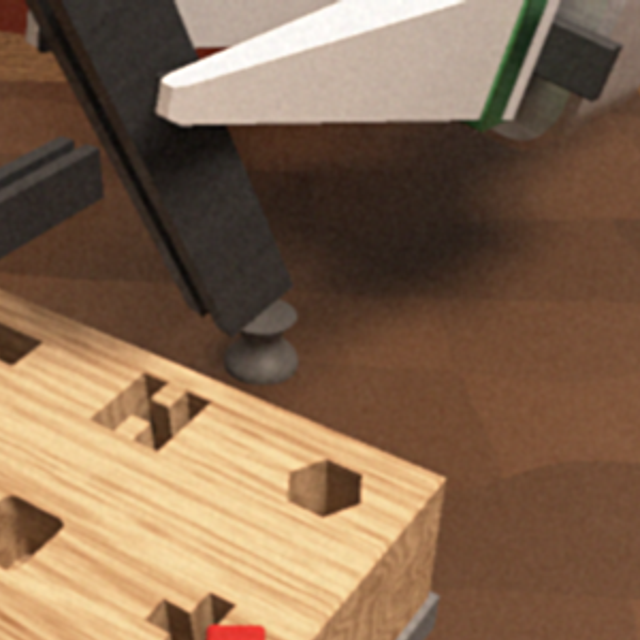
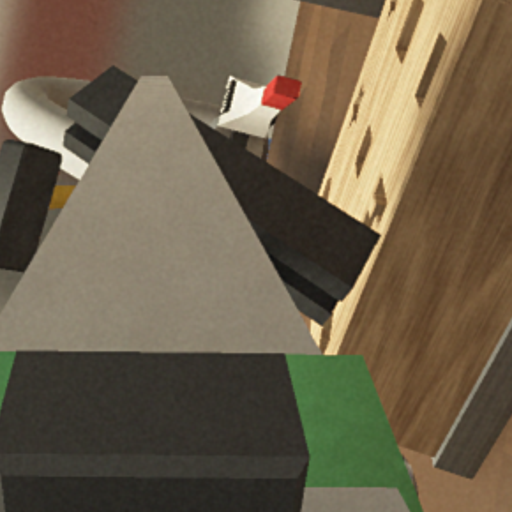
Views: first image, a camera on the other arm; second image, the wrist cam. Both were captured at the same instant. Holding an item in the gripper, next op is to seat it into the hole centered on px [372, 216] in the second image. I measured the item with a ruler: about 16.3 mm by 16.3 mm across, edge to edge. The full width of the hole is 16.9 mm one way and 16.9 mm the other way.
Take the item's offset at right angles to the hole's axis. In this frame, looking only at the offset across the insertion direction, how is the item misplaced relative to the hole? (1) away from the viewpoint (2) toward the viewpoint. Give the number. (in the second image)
2
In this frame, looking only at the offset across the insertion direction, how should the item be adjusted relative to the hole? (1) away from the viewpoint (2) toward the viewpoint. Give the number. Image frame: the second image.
1
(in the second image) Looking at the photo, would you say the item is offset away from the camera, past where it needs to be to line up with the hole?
No
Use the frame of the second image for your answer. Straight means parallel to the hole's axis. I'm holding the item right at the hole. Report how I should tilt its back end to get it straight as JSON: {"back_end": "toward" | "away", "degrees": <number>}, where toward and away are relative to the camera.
{"back_end": "toward", "degrees": 8}
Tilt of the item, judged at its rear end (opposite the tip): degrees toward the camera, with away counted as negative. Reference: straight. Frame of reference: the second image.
-8°
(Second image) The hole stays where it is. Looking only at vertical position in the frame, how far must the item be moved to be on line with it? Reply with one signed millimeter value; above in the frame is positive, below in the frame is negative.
+15.5 mm
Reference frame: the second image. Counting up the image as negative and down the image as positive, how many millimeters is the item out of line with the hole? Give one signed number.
+15.5 mm
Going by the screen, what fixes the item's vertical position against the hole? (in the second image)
Bring it higher
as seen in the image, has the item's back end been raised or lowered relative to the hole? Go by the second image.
it's been raised.
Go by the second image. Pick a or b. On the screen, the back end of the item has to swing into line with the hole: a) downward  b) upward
a
